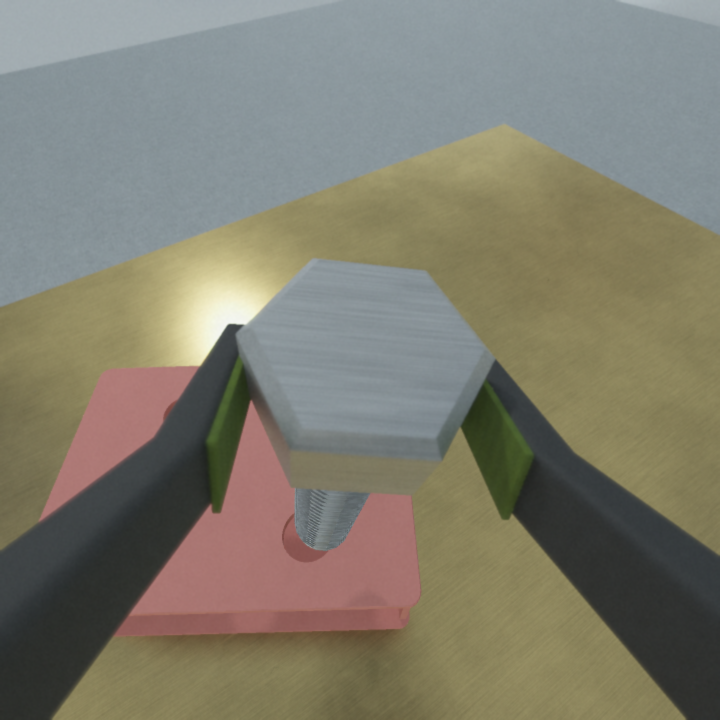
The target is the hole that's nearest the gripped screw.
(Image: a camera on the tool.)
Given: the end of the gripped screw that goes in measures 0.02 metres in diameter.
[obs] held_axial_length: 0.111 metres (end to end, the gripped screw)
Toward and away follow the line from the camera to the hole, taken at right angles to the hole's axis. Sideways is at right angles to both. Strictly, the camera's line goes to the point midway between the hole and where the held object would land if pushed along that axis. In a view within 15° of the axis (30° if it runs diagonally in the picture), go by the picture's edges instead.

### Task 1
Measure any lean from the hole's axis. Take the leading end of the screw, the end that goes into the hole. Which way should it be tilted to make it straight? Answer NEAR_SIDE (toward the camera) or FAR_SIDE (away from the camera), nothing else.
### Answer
NEAR_SIDE
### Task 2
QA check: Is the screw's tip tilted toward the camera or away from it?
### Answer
The tip is tilted 8° away from the camera.
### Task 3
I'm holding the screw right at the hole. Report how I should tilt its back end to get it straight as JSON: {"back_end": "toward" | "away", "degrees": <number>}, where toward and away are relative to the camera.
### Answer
{"back_end": "away", "degrees": 8}
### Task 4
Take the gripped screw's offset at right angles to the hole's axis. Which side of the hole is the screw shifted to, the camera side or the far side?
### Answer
The camera side, 4 mm.
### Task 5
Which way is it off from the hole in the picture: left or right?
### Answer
Right
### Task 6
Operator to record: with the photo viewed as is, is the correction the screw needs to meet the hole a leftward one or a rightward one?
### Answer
Leftward
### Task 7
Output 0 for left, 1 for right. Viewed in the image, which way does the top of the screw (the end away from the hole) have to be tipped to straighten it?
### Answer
0
